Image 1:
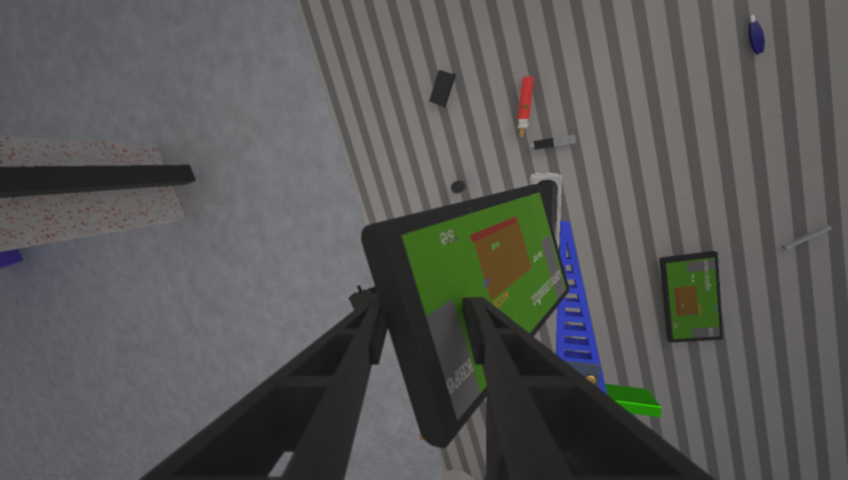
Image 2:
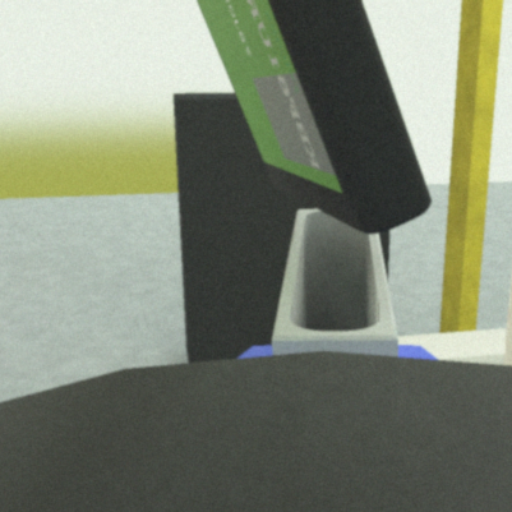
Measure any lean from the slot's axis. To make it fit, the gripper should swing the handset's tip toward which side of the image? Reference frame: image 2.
Left
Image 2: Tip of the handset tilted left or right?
Right
